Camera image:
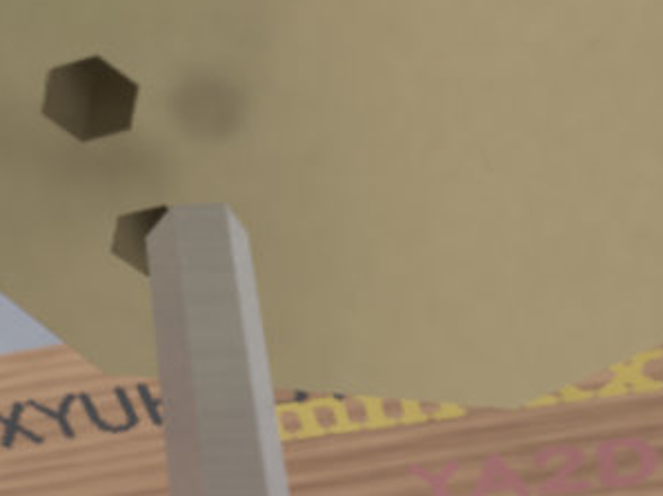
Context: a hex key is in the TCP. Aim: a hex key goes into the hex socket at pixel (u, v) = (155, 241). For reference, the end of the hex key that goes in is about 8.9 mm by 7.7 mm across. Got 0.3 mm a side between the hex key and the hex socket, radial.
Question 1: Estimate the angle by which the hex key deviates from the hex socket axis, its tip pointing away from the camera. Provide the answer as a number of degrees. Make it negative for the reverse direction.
-4
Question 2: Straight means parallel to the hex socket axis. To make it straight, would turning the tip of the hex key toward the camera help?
No
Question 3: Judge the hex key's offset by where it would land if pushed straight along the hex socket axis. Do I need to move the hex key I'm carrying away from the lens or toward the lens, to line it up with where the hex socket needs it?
I need to move it away from the lens.
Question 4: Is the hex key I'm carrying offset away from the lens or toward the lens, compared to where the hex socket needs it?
It's offset toward the lens.
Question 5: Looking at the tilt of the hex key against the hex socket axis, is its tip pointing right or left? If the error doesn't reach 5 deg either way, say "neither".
Left
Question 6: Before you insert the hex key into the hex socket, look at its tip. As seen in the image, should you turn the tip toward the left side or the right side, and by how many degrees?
The right side, 8 degrees
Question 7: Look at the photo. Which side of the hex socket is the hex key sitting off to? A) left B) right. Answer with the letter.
B
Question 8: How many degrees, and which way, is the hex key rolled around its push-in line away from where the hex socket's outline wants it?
22° clockwise.
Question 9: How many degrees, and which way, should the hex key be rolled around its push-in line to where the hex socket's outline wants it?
22° counterclockwise.
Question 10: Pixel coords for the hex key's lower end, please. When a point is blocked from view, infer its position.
(196, 231)
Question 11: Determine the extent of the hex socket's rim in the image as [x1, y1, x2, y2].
[111, 206, 200, 275]
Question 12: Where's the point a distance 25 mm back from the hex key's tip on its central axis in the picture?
(225, 465)
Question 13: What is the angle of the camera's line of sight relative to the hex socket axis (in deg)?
41 deg
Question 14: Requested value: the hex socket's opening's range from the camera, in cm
12.8 cm
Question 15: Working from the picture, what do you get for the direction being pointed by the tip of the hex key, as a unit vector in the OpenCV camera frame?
[-0.02, -0.79, 0.62]
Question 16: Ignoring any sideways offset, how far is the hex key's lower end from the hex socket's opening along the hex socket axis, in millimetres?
9.1 mm
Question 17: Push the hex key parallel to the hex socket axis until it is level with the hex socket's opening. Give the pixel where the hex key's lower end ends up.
(201, 167)
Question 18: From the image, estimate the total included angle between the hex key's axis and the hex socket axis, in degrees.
9 deg
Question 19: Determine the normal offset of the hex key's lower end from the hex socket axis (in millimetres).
10.3 mm
